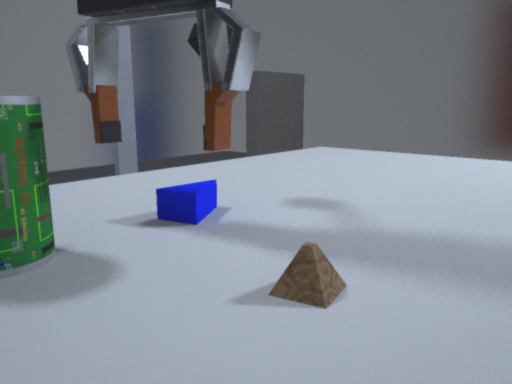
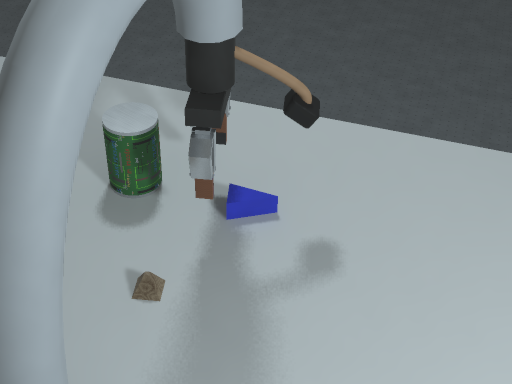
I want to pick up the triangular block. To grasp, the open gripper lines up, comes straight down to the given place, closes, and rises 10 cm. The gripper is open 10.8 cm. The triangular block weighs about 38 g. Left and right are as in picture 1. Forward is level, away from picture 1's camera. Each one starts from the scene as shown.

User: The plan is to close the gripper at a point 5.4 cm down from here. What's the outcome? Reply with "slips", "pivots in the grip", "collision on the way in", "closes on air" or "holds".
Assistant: closes on air

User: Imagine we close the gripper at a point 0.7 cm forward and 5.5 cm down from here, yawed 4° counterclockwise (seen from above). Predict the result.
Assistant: The fingers miss it, and close on air.

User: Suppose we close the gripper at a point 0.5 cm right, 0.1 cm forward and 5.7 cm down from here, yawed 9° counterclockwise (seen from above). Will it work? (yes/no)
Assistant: no

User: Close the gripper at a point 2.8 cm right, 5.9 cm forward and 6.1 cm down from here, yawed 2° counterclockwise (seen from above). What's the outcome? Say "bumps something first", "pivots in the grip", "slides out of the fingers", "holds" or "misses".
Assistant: holds

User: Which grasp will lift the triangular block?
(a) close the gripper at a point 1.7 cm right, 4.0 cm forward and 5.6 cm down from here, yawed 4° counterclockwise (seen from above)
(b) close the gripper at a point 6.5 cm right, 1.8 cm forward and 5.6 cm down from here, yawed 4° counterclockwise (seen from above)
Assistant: (a)

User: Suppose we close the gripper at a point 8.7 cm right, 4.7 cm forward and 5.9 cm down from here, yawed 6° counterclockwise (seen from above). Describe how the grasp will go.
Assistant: A finger hits the triangular block on the way in.

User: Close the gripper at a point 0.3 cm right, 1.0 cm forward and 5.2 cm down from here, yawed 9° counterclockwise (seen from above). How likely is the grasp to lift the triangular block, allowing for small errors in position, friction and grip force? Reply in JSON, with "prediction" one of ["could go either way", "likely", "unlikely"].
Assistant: {"prediction": "could go either way"}

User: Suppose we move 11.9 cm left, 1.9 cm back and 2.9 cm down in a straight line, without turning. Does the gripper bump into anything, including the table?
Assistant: Yes.

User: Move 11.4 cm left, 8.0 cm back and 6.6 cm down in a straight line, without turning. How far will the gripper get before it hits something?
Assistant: About 13.9 cm
